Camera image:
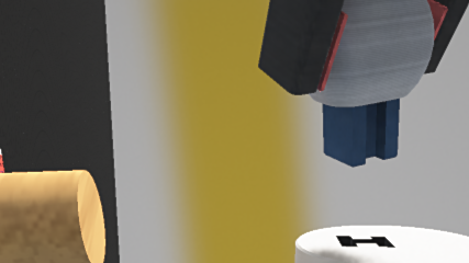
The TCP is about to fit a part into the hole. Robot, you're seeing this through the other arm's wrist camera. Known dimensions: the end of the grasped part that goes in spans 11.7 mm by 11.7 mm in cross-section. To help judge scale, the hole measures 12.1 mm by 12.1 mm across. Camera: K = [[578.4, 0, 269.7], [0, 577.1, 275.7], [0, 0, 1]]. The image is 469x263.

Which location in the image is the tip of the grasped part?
(359, 156)
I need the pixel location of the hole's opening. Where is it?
(364, 241)
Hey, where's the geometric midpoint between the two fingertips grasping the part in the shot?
(353, 68)
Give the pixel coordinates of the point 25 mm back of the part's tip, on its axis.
(360, 35)
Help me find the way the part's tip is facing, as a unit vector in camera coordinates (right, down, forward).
[0.07, 0.87, 0.48]
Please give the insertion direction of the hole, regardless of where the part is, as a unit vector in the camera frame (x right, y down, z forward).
[-0.02, 0.96, 0.27]
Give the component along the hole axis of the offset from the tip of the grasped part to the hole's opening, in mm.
19.6 mm
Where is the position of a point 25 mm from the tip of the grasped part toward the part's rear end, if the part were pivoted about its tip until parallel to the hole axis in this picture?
(366, 35)
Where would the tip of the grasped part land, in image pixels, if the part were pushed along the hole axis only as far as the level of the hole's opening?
(354, 241)
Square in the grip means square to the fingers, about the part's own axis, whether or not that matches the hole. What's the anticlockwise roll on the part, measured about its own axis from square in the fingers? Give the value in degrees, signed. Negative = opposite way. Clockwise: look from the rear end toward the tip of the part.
-13.7
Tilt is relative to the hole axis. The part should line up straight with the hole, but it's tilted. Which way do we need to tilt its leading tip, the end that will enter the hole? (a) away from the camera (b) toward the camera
b
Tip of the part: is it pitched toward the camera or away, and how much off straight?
Away, 13.7°
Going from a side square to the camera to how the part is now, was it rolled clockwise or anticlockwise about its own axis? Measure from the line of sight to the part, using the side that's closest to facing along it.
anticlockwise
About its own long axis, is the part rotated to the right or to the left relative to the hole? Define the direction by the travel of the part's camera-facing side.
right
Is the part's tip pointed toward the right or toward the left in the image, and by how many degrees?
Toward the right, 2.5°
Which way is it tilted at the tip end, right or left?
right
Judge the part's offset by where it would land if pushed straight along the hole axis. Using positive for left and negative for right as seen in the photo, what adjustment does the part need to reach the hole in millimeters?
-2.1 mm
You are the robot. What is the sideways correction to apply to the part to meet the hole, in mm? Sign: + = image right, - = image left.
+2.1 mm
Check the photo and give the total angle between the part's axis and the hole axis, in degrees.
13.9°
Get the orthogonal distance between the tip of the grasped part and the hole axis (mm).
2.3 mm
